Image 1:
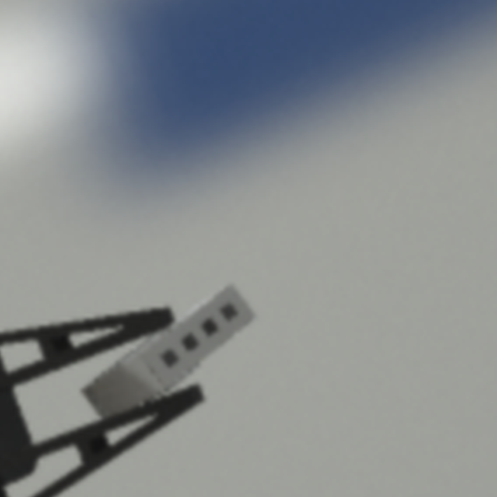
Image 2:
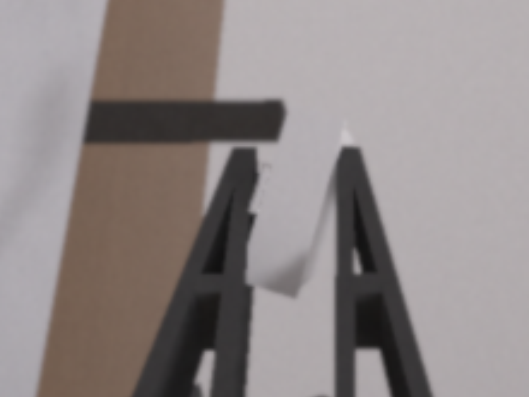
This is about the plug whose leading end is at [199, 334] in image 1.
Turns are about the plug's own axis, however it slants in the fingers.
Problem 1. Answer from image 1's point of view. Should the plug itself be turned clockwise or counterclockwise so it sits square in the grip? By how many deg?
clockwise, 16°
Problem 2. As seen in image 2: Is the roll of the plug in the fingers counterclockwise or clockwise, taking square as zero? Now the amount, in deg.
clockwise, 16°
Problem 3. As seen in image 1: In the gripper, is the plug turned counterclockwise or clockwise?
counterclockwise
